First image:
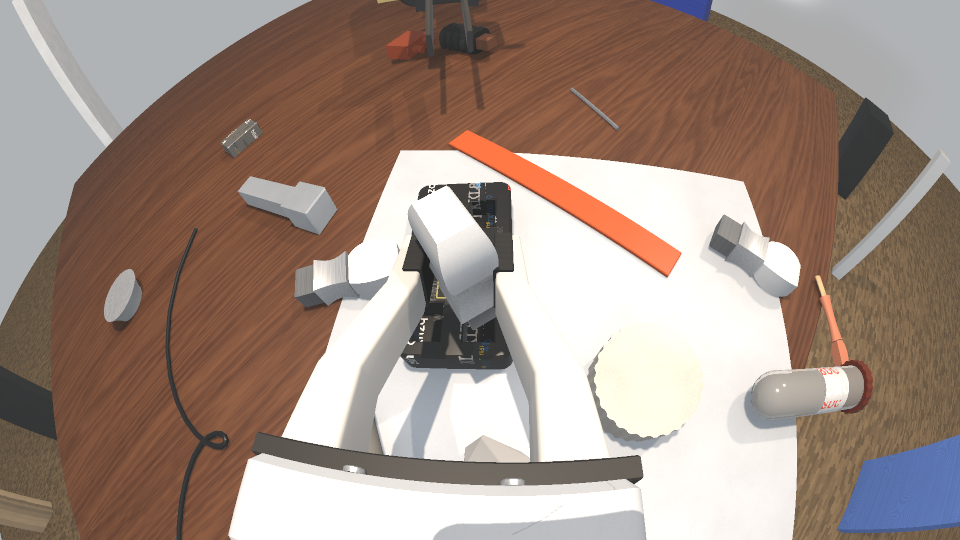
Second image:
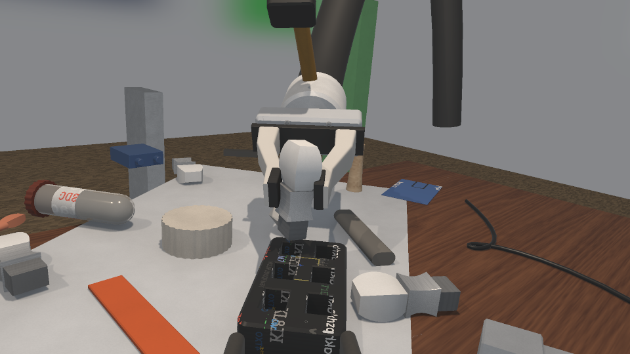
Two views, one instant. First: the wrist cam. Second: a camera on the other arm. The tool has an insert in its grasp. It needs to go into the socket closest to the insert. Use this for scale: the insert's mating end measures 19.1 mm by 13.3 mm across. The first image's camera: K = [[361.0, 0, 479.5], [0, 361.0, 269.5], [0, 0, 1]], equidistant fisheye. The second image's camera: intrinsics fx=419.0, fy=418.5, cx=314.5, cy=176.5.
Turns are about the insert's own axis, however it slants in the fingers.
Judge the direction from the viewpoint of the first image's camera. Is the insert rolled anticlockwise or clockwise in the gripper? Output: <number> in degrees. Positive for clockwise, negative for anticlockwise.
-32

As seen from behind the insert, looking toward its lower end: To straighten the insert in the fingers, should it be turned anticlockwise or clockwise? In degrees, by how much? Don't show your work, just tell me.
32° clockwise
